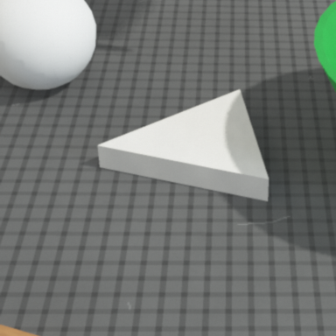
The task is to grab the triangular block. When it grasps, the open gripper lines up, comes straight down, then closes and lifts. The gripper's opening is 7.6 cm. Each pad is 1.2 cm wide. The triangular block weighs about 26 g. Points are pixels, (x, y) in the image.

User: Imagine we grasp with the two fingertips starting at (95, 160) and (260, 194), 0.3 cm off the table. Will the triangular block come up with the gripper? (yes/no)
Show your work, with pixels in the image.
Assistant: Way in: a finger hits the triangular block at (265, 170).
Answer: no
